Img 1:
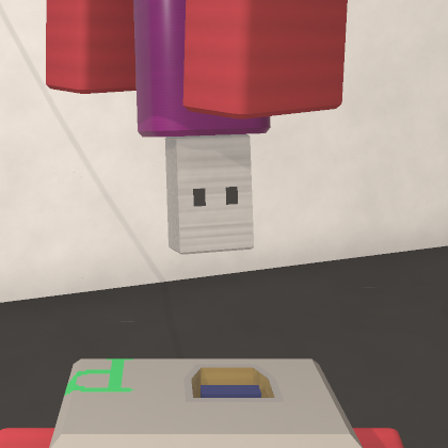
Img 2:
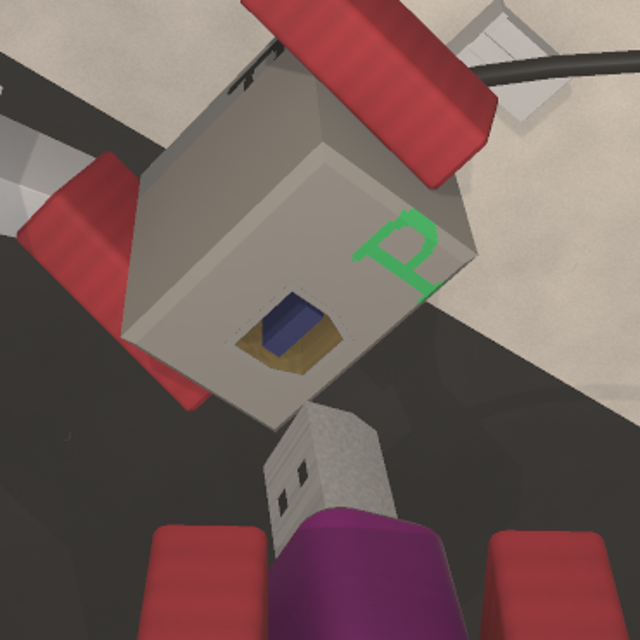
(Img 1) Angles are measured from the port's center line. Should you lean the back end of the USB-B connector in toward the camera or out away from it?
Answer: toward
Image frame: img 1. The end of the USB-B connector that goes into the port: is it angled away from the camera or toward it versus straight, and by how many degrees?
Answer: Toward the camera, 5°
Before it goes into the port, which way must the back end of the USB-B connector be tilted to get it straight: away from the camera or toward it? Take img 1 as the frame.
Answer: The back end must be tilted 5° toward the camera.
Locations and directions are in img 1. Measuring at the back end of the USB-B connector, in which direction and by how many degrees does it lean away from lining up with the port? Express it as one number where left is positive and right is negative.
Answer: +2°
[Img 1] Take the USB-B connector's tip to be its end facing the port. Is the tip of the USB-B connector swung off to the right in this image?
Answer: Yes.
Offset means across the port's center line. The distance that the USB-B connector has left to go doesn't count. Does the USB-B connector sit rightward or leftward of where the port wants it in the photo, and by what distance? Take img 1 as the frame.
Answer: Leftward, 3 mm
